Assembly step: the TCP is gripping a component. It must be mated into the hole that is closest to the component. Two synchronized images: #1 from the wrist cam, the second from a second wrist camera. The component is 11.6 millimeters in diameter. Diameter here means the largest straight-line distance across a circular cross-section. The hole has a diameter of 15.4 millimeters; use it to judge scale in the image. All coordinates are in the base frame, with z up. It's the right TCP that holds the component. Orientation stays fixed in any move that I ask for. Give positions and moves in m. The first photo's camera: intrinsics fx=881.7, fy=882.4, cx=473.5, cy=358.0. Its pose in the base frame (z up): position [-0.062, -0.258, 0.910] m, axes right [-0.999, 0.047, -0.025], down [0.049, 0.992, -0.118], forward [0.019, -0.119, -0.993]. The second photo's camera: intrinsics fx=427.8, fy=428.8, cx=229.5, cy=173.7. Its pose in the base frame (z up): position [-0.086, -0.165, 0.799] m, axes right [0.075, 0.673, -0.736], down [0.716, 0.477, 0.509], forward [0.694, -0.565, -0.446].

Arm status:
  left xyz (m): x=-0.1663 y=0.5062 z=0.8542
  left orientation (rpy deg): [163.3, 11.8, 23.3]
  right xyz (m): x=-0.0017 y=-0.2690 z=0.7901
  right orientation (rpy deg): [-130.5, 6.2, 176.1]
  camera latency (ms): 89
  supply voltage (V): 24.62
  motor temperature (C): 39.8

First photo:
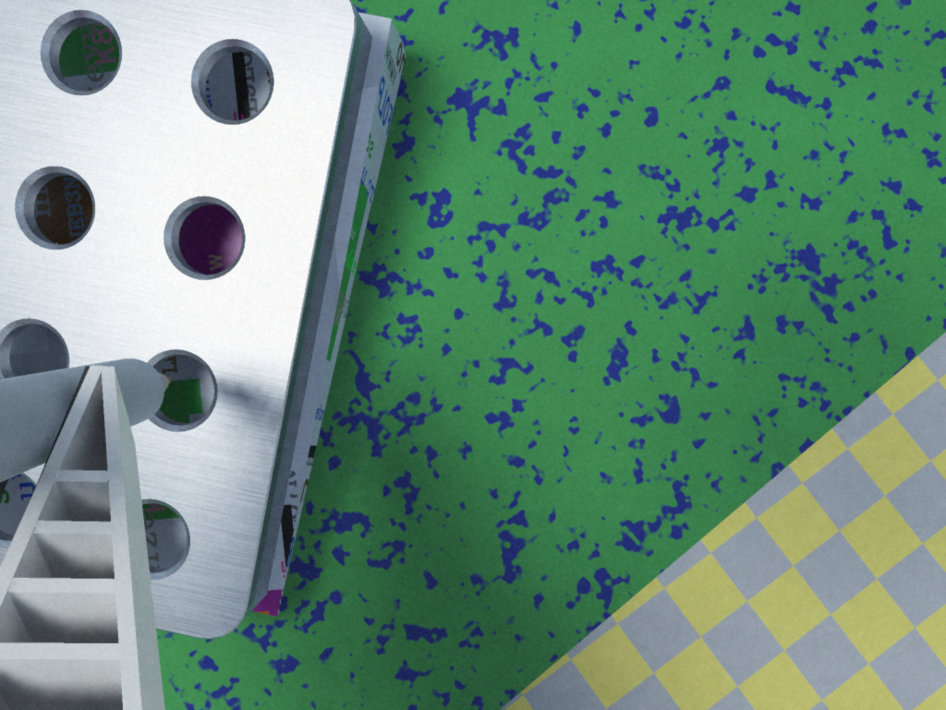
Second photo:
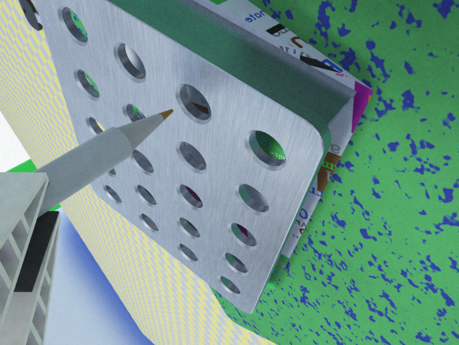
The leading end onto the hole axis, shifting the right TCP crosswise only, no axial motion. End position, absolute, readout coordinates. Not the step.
x=-0.0001 y=-0.2662 z=0.7895
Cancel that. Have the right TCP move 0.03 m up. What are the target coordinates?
x=-0.0017 y=-0.2690 z=0.8201
